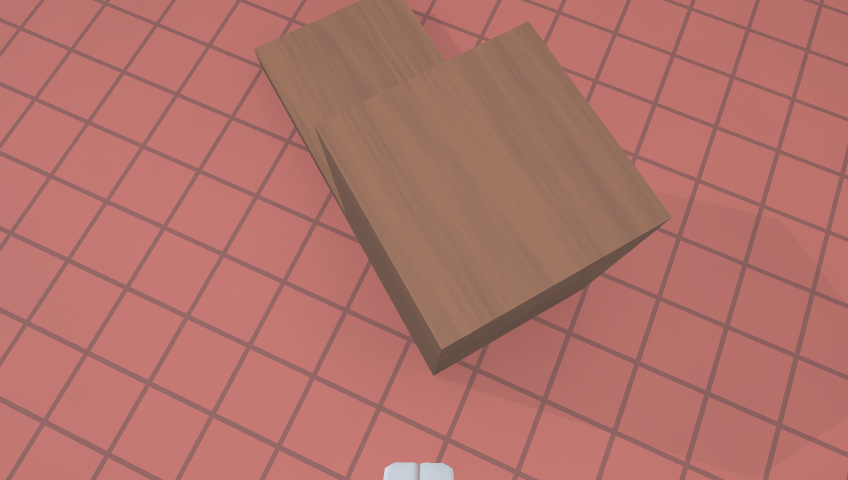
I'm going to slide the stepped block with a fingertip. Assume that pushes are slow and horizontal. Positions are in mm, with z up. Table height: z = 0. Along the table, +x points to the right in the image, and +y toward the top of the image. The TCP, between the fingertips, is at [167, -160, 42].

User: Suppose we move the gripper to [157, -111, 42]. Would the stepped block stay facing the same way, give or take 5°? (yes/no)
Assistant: yes

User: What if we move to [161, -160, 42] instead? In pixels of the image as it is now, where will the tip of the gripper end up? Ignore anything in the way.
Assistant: [385, 472]
